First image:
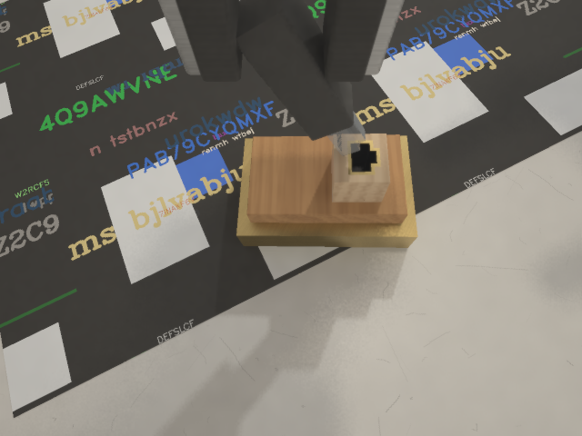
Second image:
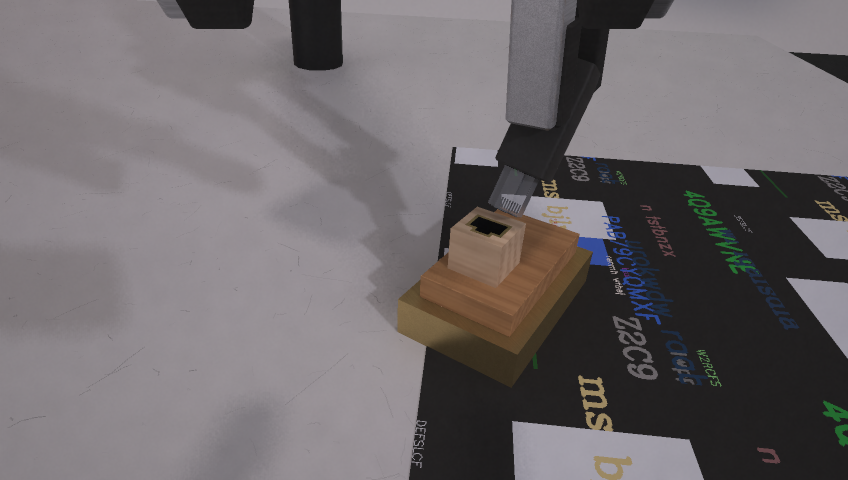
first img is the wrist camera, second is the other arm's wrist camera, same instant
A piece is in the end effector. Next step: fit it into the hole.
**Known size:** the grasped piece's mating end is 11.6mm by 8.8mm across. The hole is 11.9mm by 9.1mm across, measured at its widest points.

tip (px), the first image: (350, 140)
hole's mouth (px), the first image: (360, 157)
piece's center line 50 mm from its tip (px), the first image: (270, 21)
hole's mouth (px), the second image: (488, 225)
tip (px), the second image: (504, 210)
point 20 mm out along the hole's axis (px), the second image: (494, 175)
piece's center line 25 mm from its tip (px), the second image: (535, 144)
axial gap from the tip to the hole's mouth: 5.5 mm
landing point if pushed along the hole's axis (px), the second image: (502, 224)
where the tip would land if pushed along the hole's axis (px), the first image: (349, 149)

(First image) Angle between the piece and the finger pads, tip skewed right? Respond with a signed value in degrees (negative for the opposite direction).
32

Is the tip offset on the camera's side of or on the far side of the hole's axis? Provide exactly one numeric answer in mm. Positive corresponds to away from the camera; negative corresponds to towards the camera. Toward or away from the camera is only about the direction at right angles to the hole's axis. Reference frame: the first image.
2.6

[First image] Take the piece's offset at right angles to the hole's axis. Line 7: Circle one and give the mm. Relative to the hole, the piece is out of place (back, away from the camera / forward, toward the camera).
Back, away from the camera, 2.6 mm

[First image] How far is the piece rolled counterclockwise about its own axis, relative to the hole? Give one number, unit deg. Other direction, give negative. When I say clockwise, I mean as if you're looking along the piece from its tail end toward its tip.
2

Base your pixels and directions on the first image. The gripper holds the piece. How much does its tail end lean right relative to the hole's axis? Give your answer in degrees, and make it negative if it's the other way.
-29

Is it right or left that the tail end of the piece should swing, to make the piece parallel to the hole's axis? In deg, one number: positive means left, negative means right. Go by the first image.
-29

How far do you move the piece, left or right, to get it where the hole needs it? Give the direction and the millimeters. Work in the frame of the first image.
4.7 mm right

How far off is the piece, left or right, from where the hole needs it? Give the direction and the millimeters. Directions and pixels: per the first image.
4.7 mm left

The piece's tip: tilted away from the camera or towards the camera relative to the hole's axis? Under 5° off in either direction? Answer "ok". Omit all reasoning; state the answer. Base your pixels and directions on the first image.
ok

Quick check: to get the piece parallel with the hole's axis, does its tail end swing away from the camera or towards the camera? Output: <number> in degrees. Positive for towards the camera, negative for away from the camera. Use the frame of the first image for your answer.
2
